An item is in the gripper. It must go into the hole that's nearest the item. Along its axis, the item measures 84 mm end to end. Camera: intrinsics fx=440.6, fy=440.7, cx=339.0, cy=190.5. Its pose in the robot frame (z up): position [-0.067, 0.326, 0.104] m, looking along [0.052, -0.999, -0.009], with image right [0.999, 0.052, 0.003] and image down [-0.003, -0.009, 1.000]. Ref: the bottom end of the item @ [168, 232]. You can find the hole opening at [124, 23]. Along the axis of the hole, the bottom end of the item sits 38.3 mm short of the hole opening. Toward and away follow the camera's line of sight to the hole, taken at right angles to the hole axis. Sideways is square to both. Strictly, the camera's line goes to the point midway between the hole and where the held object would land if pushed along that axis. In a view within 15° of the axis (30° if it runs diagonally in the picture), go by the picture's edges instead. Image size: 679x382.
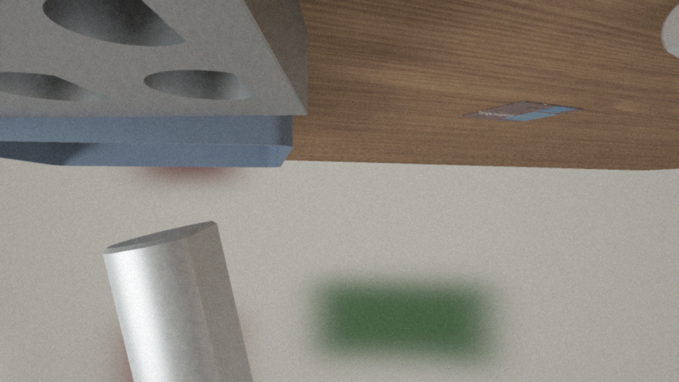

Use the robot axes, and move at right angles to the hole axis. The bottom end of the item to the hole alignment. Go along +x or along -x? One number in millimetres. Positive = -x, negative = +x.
8.4
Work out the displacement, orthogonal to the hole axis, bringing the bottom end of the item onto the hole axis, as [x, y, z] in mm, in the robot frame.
[-8.4, -1.2, 0.0]
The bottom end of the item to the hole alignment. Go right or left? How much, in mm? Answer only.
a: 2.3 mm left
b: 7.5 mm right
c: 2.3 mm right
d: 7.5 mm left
d
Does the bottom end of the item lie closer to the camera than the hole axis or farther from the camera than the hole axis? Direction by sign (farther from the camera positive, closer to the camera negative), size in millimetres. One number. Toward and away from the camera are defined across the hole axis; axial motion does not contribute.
-4.1
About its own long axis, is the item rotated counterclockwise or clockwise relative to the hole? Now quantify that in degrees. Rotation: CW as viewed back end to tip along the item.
2 deg clockwise
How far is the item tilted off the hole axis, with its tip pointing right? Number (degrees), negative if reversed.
-12
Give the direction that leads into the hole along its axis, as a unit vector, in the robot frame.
[0.00, 0.00, -1.00]
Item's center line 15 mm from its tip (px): [187, 312]
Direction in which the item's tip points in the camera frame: [-0.21, -0.98, -0.06]
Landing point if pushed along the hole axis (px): [169, 21]
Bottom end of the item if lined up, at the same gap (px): [124, 232]
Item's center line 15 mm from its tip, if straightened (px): [168, 316]
